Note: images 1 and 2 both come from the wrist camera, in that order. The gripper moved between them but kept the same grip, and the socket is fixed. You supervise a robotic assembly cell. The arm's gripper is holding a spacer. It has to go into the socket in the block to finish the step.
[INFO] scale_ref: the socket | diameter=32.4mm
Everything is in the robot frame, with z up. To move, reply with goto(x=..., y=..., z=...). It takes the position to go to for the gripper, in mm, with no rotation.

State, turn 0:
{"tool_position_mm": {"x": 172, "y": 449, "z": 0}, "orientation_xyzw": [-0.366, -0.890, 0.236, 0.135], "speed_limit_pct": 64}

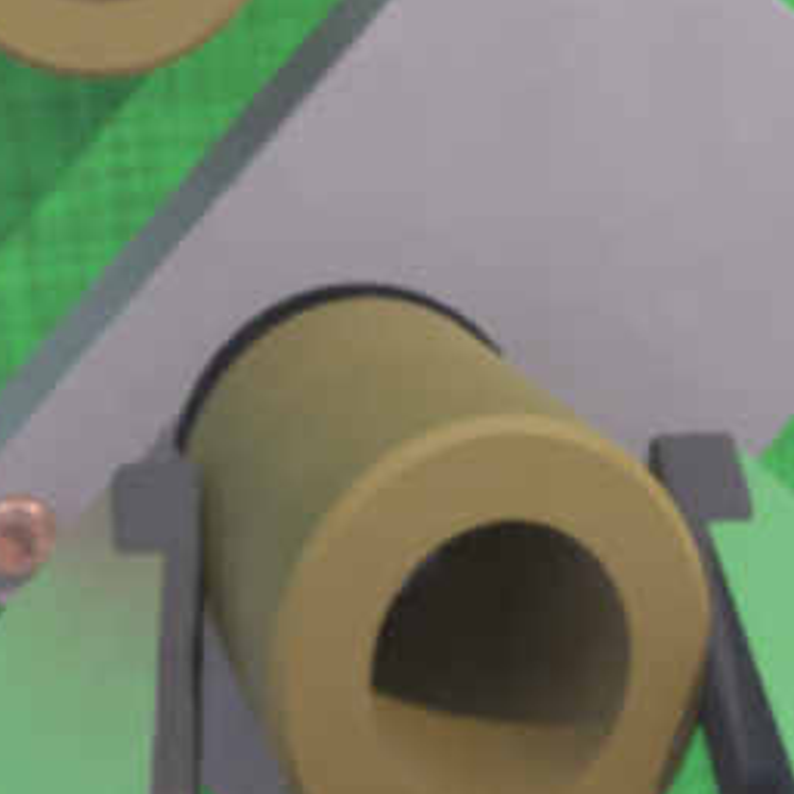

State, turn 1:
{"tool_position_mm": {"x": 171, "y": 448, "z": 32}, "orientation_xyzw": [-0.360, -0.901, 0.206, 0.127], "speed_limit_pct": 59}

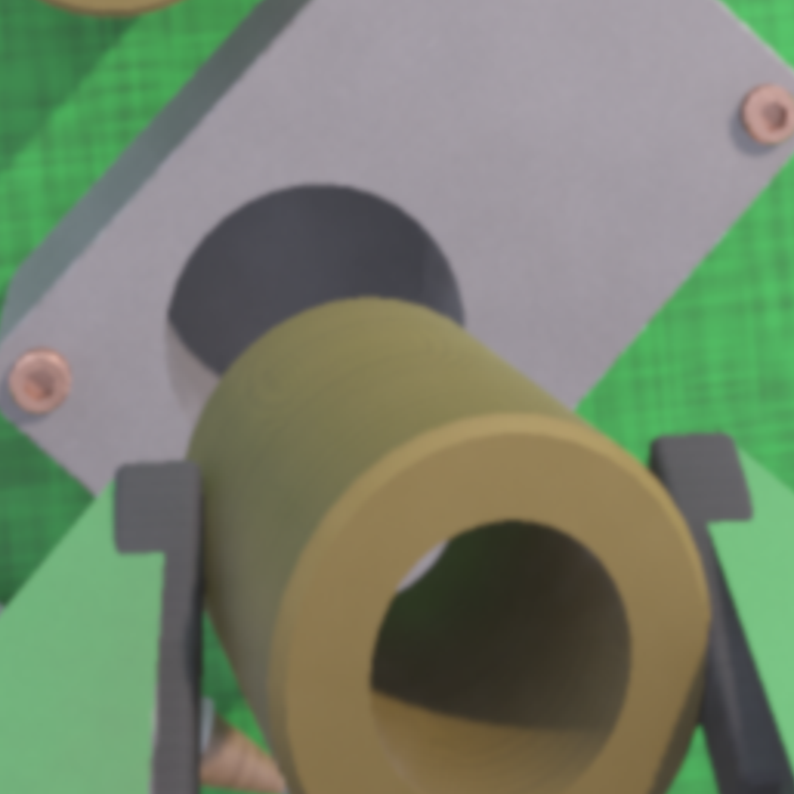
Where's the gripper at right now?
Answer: {"x": 171, "y": 448, "z": 32}
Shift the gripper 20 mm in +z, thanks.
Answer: goto(x=171, y=448, z=52)
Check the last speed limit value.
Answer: 59%
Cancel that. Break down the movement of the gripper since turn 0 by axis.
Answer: {"x": -1, "y": -1, "z": 32}
